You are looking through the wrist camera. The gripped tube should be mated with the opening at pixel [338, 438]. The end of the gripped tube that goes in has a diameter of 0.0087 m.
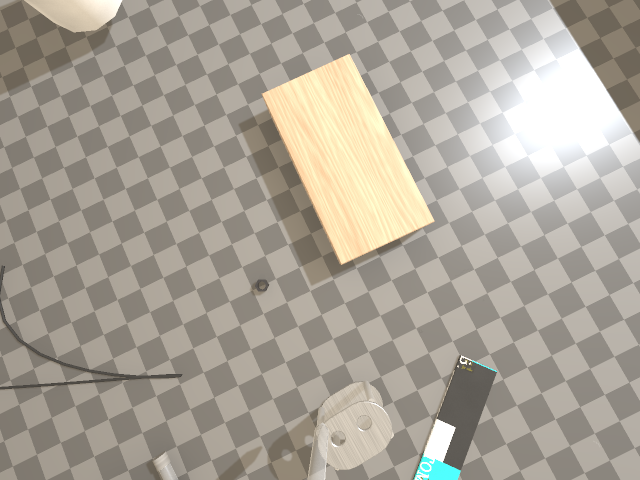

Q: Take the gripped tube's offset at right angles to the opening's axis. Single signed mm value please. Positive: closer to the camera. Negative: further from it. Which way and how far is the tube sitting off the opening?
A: 12
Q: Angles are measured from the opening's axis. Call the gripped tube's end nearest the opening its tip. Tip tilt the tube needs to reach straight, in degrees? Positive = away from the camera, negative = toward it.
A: +5.8°
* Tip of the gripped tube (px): x=322, y=424
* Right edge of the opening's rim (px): x=345, y=439
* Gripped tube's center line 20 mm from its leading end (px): x=320, y=443
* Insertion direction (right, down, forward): [0.04, 0.10, 0.99]
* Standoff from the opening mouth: 8 mm
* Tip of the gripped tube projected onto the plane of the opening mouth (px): x=322, y=418
